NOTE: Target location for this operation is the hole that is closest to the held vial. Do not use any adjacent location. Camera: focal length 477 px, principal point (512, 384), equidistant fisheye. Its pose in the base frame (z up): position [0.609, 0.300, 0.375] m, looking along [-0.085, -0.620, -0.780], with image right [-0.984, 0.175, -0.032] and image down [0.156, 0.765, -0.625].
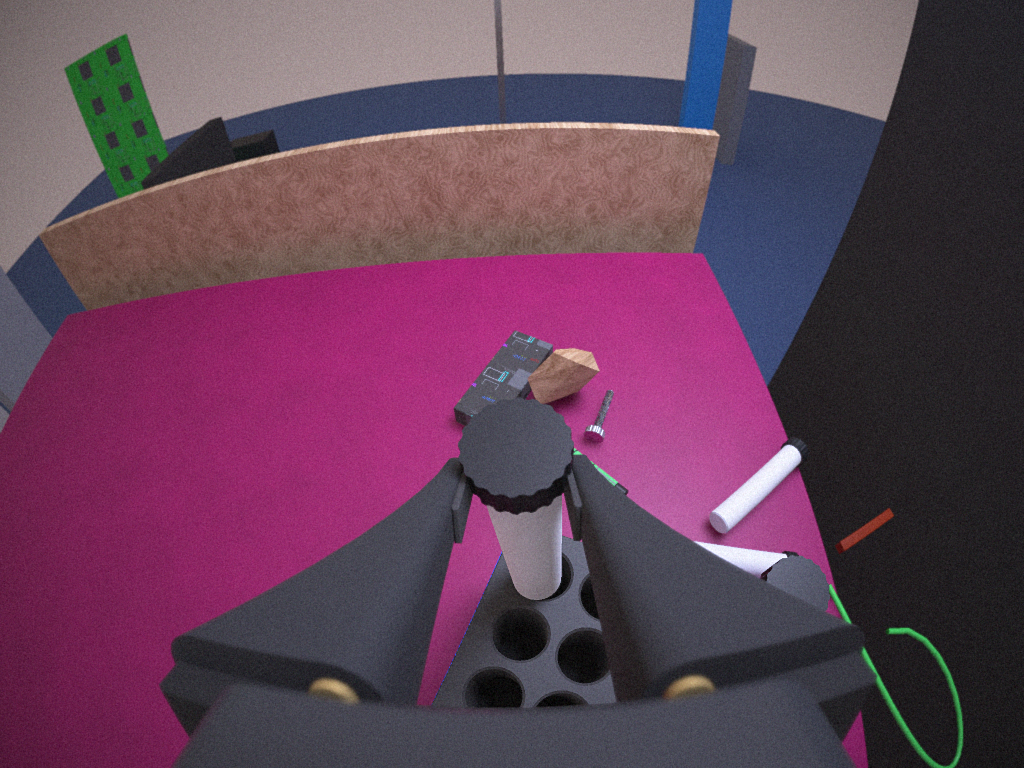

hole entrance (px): (544, 573)
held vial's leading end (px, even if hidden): (537, 577)
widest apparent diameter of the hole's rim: 53 px
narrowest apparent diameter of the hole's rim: 50 px
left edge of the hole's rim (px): (518, 571)
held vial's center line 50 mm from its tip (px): (531, 542)
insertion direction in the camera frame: [0.03, 0.62, 0.78]
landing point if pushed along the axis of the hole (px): (536, 578)
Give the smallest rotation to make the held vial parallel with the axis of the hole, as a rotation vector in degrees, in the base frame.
[0, -3, 0]
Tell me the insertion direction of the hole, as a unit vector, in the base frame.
[0.00, 0.00, -1.00]
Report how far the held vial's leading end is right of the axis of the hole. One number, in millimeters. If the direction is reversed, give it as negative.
-3.4
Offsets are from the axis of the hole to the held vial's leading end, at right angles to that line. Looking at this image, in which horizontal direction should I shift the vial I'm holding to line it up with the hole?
To the right.
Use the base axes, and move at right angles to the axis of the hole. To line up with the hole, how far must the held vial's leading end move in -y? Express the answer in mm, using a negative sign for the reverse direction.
1.7
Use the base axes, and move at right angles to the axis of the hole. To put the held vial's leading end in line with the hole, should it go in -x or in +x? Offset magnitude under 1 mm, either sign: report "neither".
-x
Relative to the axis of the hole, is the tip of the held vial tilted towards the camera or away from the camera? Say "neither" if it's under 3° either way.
neither
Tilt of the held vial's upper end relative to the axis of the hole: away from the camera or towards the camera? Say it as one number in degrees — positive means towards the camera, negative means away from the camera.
1
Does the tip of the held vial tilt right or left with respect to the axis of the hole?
right
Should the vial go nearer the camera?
No
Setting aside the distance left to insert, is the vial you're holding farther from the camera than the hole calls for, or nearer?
Nearer
